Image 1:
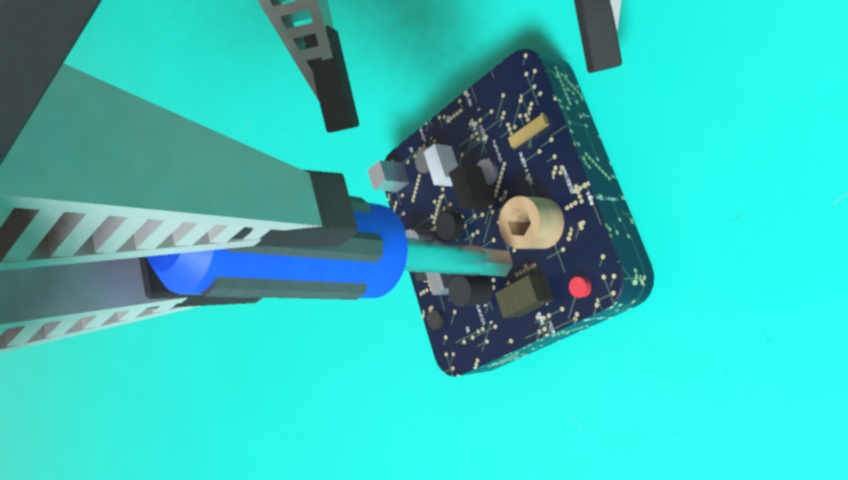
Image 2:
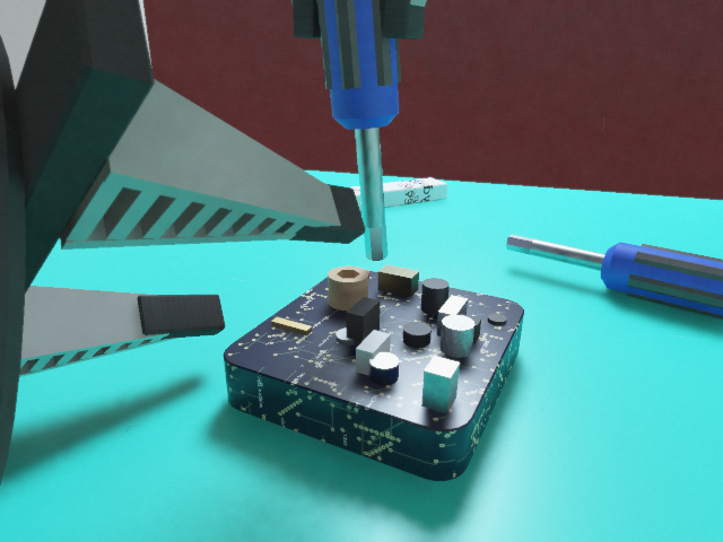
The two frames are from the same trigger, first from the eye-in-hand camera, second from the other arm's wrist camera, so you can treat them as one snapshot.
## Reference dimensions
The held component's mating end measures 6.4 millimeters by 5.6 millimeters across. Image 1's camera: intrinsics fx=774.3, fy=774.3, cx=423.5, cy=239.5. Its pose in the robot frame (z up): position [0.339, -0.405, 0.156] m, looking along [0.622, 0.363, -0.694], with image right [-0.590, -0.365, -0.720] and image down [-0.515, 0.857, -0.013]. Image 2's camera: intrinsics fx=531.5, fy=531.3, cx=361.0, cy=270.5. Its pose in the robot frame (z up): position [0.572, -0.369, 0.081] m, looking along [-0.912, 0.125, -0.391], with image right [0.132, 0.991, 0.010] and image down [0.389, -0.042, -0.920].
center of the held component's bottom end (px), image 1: (502, 262)
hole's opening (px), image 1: (518, 222)
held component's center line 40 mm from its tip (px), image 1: (372, 251)
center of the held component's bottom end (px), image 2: (377, 257)
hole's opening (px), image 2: (348, 273)
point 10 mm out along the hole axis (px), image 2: (348, 240)
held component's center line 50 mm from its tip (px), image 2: (362, 72)
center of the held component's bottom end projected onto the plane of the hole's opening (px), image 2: (376, 268)
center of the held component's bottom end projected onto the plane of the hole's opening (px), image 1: (512, 262)
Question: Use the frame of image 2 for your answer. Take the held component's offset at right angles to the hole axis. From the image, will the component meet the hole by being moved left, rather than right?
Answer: Yes
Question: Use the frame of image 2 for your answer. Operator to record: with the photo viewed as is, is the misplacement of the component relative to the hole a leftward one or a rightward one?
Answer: Rightward
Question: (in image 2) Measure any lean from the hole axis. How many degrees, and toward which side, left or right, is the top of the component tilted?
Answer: 5 degrees, left
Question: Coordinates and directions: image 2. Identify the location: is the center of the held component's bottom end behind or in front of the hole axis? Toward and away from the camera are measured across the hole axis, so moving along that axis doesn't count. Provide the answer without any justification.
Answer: behind
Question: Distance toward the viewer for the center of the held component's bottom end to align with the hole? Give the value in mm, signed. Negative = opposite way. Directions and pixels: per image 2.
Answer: 4.2
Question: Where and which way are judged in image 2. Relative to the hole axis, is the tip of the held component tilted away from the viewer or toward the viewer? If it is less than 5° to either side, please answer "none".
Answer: none
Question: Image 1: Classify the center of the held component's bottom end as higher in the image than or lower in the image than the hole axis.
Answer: lower
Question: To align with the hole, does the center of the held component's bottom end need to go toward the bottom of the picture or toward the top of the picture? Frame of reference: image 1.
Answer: up
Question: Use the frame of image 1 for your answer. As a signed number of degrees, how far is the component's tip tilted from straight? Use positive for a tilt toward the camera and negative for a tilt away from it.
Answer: -4°
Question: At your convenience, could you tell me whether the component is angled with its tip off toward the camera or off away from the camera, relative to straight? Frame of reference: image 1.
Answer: Away
